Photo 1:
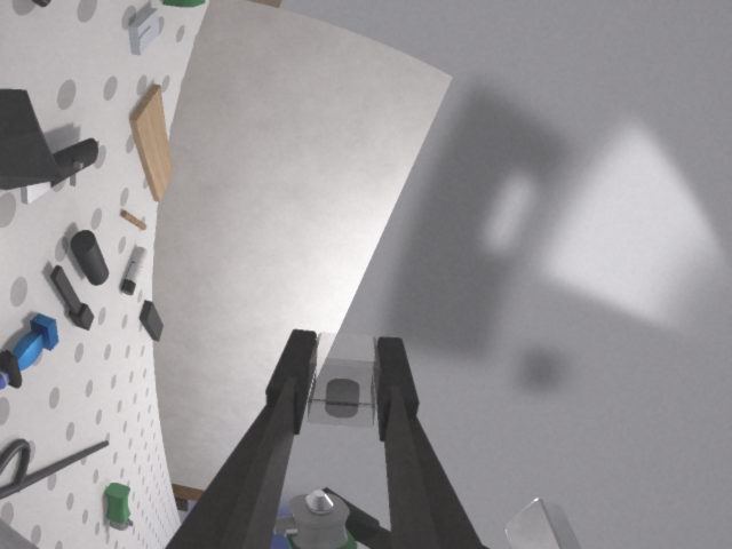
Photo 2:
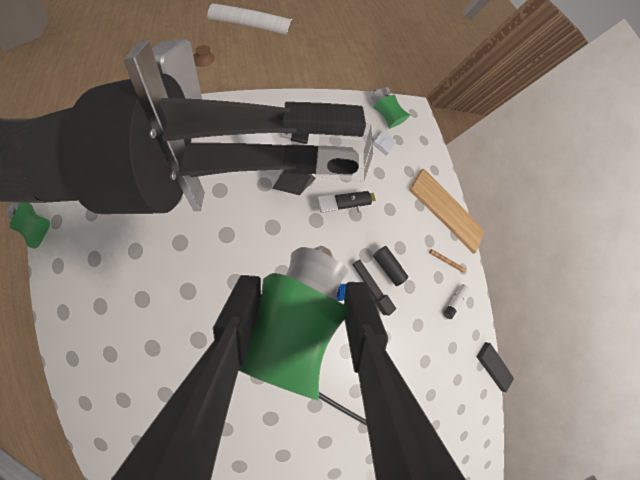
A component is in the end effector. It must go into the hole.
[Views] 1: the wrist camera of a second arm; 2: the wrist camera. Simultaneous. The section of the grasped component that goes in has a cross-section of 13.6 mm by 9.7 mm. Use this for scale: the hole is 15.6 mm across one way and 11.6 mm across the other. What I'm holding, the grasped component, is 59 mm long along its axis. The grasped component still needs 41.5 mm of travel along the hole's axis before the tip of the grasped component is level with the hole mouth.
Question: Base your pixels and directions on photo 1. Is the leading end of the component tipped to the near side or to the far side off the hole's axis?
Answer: far side

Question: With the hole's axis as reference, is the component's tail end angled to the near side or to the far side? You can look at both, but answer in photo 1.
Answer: near side

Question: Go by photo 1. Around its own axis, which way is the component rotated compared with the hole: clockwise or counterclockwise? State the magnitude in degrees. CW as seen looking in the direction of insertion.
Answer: clockwise, 23°

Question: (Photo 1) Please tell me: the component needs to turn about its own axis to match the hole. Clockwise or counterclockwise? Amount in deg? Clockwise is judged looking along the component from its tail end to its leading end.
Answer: counterclockwise, 23°

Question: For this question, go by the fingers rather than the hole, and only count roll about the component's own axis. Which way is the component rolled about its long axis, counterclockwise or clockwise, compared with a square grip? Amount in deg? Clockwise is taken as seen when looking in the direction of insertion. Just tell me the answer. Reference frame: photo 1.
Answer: clockwise, 23°

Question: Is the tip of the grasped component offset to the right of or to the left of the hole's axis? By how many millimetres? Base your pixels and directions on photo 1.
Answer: left, 6.6 mm

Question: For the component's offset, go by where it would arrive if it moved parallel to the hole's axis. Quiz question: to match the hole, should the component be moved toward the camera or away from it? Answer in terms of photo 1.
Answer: Away from it

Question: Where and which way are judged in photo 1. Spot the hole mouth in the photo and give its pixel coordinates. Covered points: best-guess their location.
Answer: [341, 406]

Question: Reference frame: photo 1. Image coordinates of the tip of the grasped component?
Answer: [319, 493]

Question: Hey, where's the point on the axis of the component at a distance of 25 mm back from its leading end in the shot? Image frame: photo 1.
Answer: [317, 538]

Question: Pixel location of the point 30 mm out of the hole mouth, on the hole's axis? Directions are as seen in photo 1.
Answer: [337, 466]

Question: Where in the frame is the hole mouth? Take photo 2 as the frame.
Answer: [342, 166]

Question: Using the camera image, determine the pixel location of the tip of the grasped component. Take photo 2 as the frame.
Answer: [324, 249]

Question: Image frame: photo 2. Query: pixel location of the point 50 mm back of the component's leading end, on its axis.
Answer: [279, 360]

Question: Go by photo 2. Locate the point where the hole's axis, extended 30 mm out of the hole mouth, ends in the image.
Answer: [341, 219]

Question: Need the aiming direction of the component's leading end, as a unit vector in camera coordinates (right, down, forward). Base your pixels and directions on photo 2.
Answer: [0.34, -0.83, 0.44]

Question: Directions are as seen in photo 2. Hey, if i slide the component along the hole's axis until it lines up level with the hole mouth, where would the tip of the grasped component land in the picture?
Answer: [329, 173]

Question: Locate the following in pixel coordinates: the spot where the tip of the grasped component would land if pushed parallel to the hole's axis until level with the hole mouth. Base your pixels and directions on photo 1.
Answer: [322, 413]
